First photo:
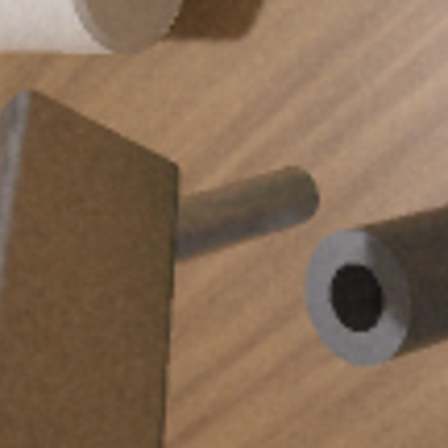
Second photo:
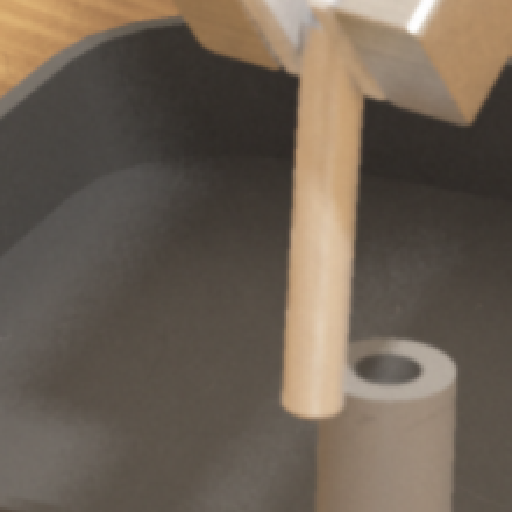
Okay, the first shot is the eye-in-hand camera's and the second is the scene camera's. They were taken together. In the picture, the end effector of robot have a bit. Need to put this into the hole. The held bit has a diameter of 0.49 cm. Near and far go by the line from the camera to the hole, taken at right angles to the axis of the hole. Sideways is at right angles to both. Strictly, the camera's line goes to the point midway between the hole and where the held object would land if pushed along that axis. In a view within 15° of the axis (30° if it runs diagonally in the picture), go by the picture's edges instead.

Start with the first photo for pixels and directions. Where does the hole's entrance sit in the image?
[356, 297]
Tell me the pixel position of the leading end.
[299, 194]
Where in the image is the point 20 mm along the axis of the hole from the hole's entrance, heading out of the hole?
[196, 343]
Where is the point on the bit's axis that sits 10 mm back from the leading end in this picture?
[226, 216]
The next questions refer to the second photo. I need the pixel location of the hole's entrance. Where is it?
[387, 369]
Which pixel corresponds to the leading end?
[312, 409]
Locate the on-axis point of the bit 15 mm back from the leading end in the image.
[322, 233]
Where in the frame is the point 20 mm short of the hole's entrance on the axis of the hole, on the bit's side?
[394, 142]
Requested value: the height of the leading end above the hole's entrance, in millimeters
0 mm
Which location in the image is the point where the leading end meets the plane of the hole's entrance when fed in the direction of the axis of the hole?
[312, 412]
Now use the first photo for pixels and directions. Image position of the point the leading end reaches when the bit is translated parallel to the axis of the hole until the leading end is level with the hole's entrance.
[300, 193]
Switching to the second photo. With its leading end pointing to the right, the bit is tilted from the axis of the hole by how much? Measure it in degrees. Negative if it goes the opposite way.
-2
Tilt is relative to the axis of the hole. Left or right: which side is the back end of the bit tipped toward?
Right
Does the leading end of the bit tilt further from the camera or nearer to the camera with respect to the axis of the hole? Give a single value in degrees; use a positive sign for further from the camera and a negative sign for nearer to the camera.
-3
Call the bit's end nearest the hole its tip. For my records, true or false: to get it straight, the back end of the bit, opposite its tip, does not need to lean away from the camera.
True
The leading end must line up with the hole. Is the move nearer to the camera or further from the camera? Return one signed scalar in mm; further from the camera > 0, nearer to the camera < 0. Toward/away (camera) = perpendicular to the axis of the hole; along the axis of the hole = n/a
+8
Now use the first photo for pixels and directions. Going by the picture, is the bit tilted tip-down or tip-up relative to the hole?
tip-up
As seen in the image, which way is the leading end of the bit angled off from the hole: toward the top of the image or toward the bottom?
top
